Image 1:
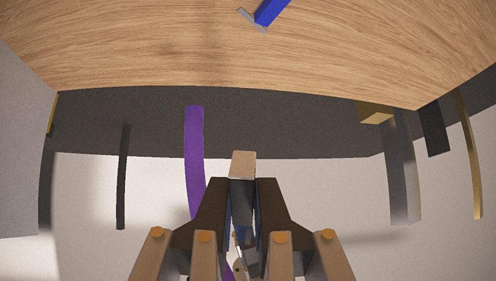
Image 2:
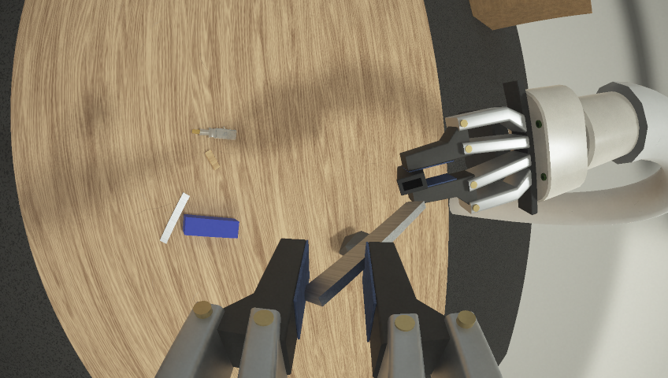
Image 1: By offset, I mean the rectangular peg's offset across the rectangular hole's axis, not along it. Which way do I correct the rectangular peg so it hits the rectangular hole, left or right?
left
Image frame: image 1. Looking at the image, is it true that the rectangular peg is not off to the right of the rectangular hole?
No
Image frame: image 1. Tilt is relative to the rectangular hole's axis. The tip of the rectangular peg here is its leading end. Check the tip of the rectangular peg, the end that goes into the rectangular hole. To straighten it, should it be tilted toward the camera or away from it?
Away from it
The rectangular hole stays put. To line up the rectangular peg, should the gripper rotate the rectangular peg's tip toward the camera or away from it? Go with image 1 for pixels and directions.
Rotate the tip 30° away from the camera.
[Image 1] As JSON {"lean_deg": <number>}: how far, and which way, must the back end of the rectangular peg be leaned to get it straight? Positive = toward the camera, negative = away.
{"lean_deg": 30}
